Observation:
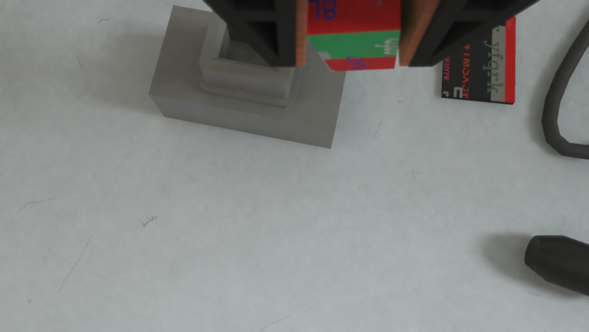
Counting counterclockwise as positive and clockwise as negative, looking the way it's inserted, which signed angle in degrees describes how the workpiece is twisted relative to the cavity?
11°

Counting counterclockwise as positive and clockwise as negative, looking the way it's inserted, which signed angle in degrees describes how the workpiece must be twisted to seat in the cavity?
-11°

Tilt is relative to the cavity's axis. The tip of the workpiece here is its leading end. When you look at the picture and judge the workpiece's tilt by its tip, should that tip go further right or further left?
The tip should go further left.

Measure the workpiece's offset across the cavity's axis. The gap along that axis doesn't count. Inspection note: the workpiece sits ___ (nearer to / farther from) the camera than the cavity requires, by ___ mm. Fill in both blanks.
Nearer to, 8.9 mm

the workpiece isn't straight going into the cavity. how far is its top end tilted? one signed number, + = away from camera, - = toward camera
-16°

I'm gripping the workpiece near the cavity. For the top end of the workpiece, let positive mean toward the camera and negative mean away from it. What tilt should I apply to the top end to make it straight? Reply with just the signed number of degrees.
-16

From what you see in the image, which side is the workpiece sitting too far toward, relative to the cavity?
The right
